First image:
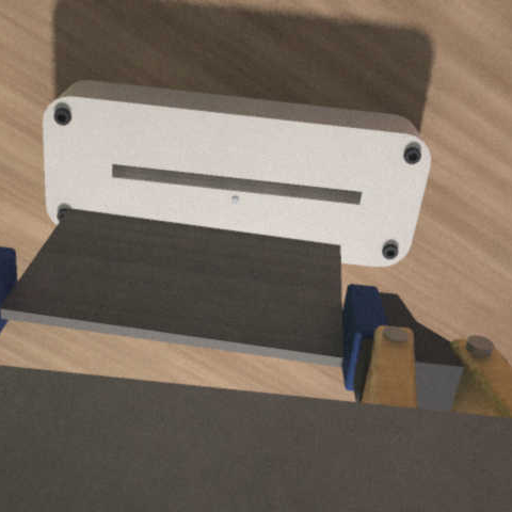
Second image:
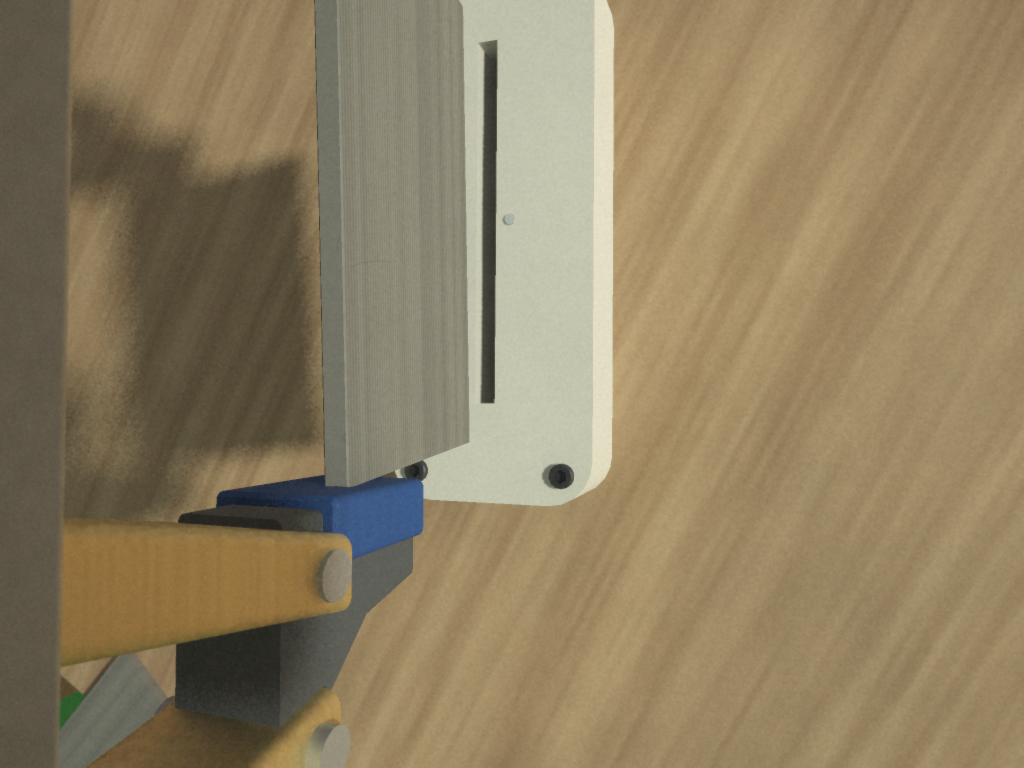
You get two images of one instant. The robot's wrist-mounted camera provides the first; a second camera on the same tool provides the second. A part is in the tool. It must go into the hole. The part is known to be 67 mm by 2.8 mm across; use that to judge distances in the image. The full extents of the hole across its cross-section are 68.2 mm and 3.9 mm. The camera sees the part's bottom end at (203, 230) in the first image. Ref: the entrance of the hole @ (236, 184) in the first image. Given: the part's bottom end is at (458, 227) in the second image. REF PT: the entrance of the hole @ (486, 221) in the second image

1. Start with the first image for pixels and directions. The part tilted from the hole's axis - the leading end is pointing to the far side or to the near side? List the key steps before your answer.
Leading end at (203, 230)
30 mm back along its center line: (180, 302)
If it were straight, that would be at (190, 293)
The difference has a component of 10.9 px to the far side
At about 4.12 px/mm, that's 10.9 / 4.12 = 2.6 mm
Its back end leans asin(2.6 / 30) = 5° that way, so its leading end points to the near side
Answer: near side
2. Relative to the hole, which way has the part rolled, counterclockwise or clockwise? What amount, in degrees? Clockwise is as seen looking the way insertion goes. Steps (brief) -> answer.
Across its leading end, its midline runs from (70, 212) to (339, 249)
Matched to the hole, that would run from (70, 212) to (339, 249)
So it's rolled about 0°
Answer: 0°
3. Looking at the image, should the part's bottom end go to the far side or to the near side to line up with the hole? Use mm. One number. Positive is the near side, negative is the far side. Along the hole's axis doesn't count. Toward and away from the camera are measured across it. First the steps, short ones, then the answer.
The first image: leading end at (203, 230), hole at (236, 184)
The second image: leading end at (458, 227), hole at (486, 221)
Let g be the gap along the axis, d the offset away from the first image's camera, and s the offset to the right in the first image
s ≈ -6.3 mm
In the first image it looks 12.2 mm out along the axis: 0.37 g + 0.93 d + 0.04 s = 12.2
In the second image it looks 3.1 mm out along the axis: 0.42 g - 0.78 d + 0.46 s = 3.1
Solving: g = 22.5 mm, d = 4.4 mm
Answer: 4.4
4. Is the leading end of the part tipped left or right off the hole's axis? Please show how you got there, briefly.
Leading end at (203, 230)
30 mm back along its center line: (180, 302)
If it were straight, that would be at (190, 293)
The difference has a component of 8.1 px left
At about 4.86 px/mm, that's 8.1 / 4.86 = 1.7 mm
Its back end leans asin(1.7 / 30) = 3° that way, so its leading end points right
Answer: right
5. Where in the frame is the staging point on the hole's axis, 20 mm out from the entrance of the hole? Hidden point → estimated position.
(232, 214)
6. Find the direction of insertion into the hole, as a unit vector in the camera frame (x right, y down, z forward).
[0.04, -0.47, 0.88]
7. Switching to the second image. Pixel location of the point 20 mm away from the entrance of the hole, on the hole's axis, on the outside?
(442, 191)
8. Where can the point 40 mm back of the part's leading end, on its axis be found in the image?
(336, 159)
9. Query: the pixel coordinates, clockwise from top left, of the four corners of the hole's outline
(478, 42), (497, 39), (494, 403), (475, 403)
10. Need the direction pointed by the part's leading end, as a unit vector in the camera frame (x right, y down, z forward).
[0.24, -0.04, 0.97]
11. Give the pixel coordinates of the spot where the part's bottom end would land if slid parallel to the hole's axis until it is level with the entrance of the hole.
(506, 255)
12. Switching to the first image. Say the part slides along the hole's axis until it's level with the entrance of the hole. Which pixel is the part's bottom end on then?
(211, 195)
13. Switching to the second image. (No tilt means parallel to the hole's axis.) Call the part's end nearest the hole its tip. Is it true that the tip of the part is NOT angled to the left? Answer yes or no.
no
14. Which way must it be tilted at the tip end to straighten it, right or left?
right
